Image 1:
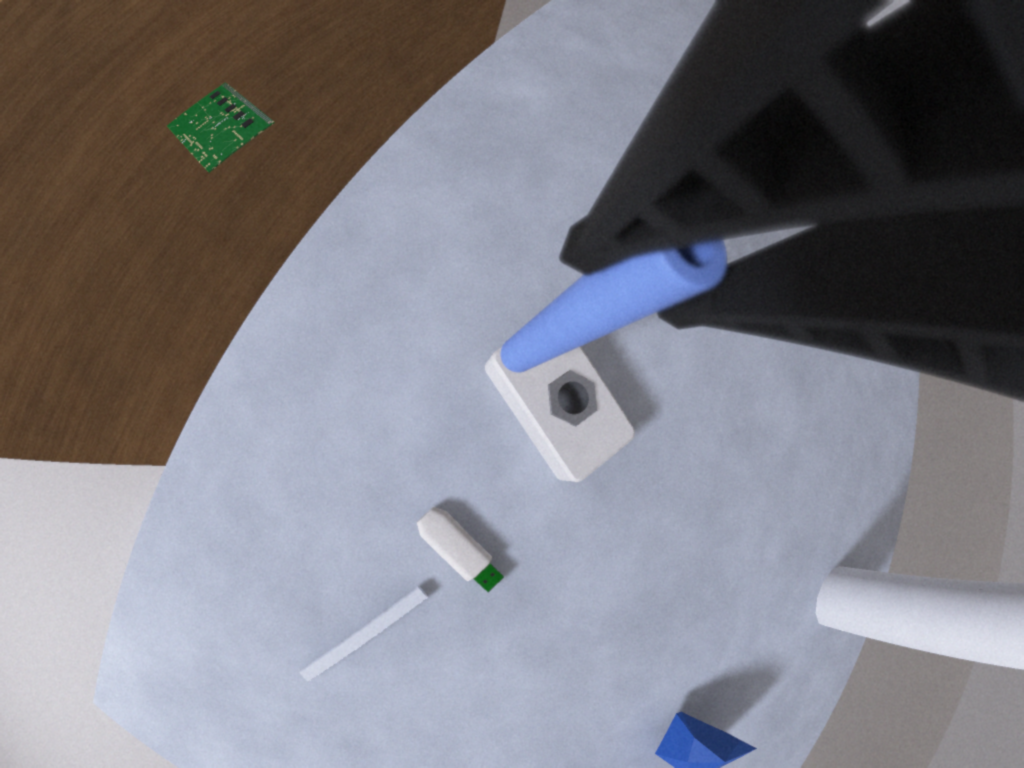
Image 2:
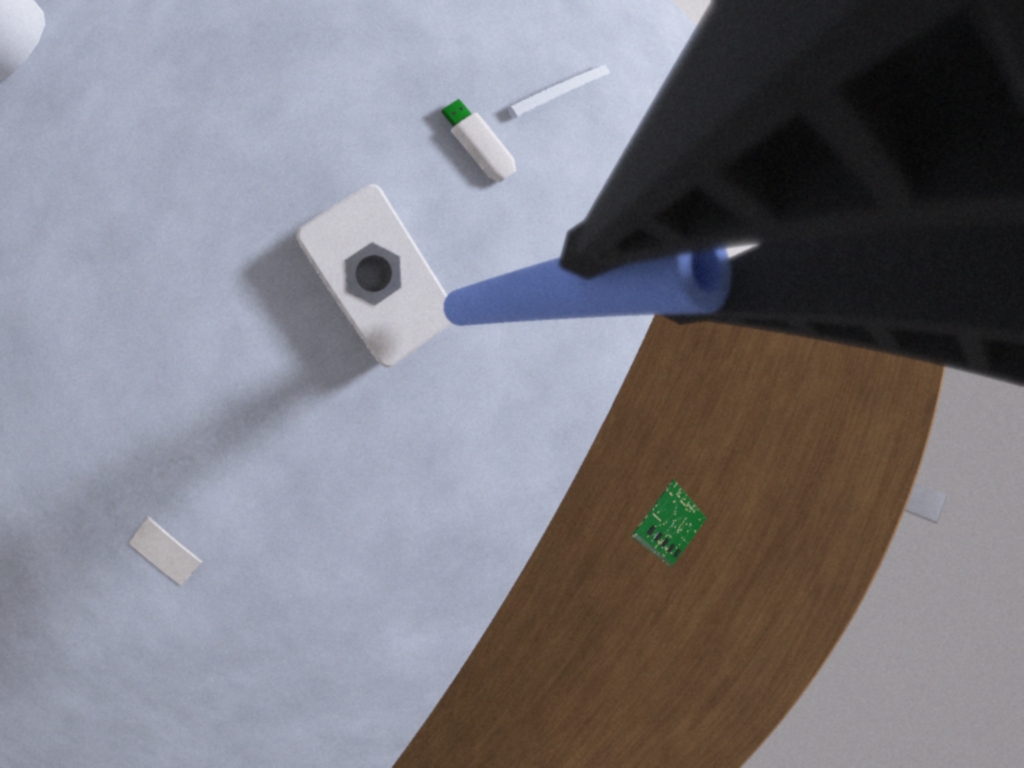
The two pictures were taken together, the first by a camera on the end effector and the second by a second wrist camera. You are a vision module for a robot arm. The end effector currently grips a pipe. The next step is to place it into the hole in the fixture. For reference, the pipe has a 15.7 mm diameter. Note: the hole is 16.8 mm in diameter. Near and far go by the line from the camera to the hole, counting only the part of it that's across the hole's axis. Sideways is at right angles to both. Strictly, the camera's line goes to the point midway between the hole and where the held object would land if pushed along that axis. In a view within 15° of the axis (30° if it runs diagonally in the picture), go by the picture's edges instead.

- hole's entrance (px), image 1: [573, 397]
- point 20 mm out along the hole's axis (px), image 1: [589, 391]
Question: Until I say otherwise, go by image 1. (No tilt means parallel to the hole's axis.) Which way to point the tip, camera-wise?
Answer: Toward the camera.
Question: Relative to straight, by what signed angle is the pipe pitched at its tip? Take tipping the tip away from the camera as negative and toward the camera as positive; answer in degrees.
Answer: -3°
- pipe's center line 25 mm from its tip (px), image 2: [483, 302]
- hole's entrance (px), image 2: [373, 273]
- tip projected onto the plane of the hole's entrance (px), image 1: [506, 366]
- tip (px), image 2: [461, 307]
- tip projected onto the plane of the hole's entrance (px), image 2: [445, 306]
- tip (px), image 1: [518, 354]
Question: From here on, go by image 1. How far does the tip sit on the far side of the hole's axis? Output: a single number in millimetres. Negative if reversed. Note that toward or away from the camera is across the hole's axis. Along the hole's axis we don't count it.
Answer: -21.4
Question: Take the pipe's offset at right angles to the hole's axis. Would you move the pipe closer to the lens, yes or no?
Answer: No
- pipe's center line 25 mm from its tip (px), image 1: [533, 344]
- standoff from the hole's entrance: 23.3 mm
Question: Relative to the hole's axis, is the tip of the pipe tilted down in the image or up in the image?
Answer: up
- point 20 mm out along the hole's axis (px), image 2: [379, 270]
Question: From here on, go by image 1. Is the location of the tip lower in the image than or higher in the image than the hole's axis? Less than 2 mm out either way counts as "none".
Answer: higher
